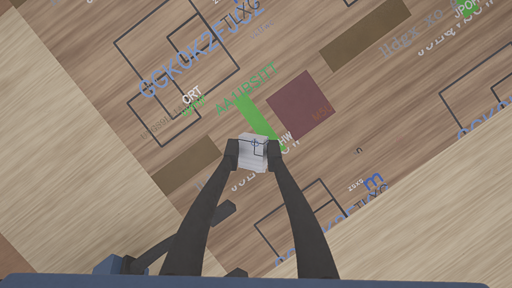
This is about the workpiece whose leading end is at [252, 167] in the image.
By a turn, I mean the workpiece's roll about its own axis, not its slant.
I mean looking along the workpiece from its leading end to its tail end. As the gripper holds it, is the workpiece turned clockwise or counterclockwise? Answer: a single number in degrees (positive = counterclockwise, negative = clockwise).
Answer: 25.2
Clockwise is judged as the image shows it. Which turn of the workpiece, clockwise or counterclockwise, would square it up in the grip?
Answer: counterclockwise
